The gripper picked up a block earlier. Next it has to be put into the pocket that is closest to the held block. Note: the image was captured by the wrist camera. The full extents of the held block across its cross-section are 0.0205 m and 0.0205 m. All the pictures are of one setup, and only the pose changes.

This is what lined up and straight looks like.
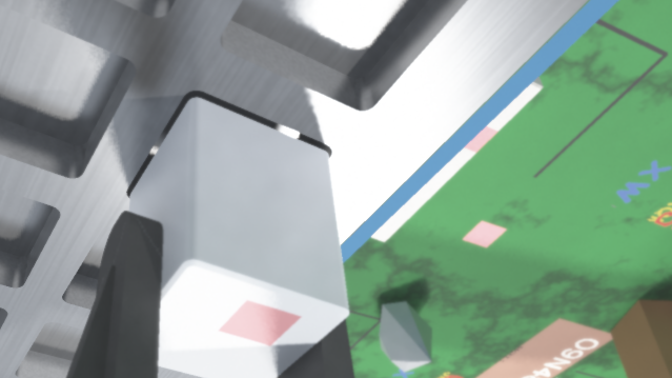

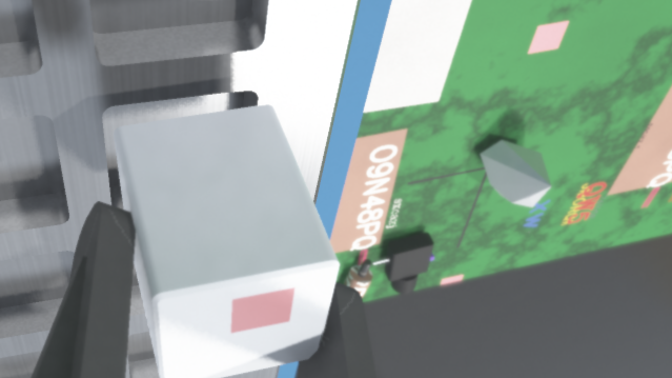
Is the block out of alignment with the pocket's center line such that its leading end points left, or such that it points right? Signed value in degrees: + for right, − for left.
0

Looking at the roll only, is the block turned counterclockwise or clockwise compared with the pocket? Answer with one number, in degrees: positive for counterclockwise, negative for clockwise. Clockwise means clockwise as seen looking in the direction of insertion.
2
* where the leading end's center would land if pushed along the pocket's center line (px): [183, 131]
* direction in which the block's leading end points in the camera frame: [-0.25, -0.80, 0.55]

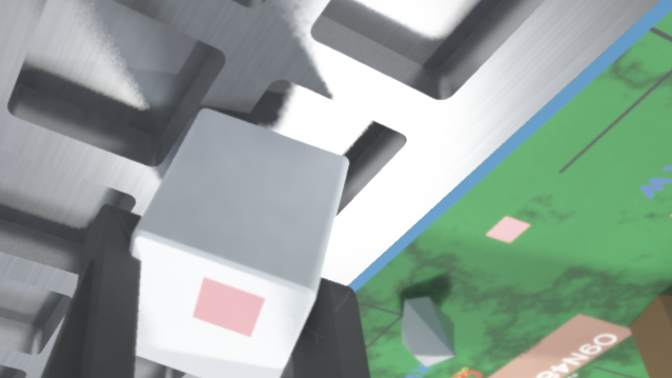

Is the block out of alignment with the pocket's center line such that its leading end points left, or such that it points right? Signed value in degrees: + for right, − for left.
14

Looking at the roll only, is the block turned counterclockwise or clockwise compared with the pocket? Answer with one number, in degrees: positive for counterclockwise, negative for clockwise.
17
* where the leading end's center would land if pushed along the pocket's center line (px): [256, 170]
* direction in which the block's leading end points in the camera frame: [0.24, -0.68, 0.70]

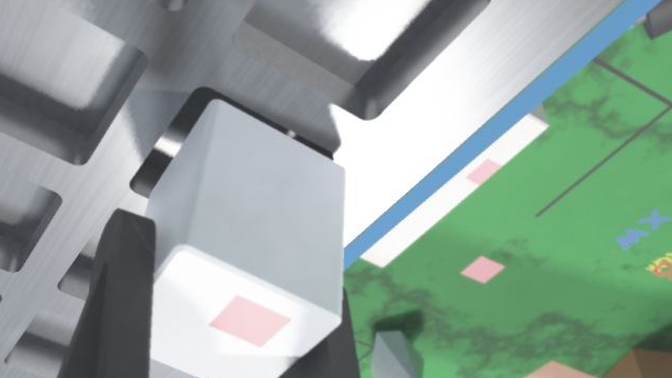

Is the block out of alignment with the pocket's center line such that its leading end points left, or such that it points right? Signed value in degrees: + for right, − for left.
4

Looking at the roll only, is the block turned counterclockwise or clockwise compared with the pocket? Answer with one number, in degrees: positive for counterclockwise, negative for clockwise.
3
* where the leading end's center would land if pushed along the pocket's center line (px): [245, 175]
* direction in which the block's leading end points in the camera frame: [0.12, -0.75, 0.65]

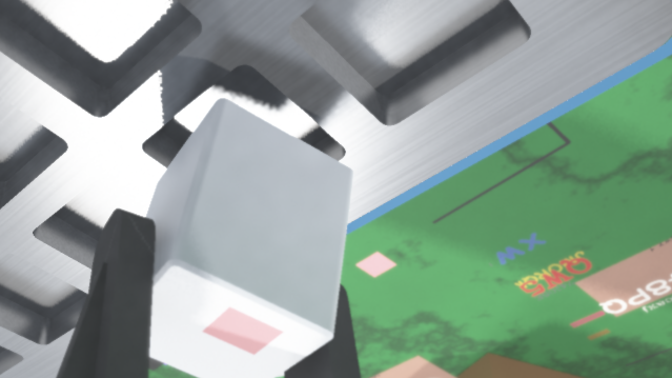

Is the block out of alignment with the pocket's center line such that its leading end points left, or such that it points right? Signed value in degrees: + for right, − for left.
8

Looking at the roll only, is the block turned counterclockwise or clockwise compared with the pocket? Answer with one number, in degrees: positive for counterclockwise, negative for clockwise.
16
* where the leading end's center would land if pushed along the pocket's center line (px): [252, 143]
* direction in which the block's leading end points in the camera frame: [0.18, -0.80, 0.57]

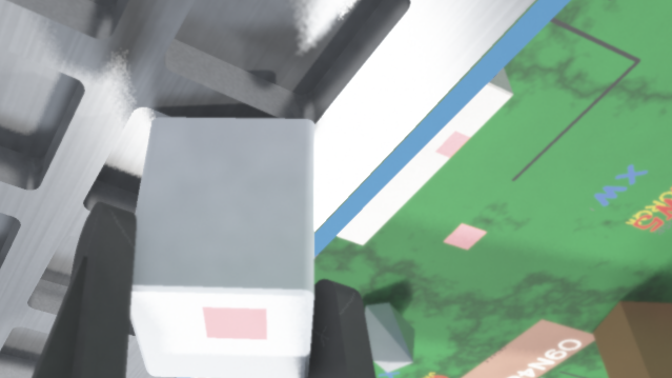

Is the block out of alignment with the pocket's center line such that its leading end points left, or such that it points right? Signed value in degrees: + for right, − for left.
4

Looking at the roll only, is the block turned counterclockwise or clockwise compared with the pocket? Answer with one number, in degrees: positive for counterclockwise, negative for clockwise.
31
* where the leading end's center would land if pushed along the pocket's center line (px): [235, 162]
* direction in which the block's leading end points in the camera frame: [0.06, -0.83, 0.55]

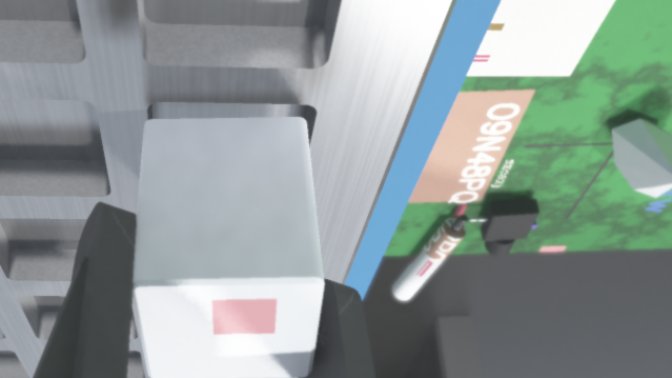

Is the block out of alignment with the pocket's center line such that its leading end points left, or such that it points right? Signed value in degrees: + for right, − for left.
0

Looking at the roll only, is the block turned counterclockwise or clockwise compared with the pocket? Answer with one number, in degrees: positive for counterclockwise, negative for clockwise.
3
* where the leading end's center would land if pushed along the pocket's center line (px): [226, 154]
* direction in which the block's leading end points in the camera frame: [-0.02, -0.80, 0.60]
